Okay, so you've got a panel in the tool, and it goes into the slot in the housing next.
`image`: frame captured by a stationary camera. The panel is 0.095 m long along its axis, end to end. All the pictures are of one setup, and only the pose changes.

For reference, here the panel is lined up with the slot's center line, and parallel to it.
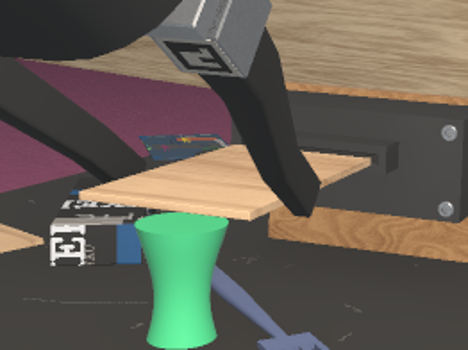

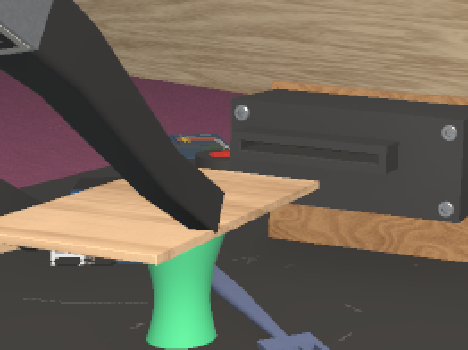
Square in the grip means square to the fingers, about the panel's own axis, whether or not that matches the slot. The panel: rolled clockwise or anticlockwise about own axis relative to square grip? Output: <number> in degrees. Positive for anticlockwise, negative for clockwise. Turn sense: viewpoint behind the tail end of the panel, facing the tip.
-11
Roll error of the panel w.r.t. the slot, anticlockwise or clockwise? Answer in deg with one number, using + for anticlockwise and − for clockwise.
0
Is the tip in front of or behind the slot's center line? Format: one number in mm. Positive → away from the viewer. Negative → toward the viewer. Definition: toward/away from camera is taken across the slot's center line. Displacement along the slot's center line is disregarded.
0
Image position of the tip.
(242, 176)

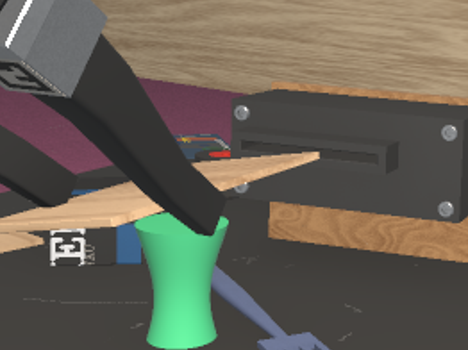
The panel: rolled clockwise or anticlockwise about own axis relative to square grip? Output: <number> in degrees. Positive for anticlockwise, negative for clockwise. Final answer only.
12
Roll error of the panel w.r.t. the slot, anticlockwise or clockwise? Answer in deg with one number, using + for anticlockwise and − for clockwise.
12
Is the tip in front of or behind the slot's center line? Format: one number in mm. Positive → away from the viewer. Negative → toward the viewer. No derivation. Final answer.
6
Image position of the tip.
(256, 160)
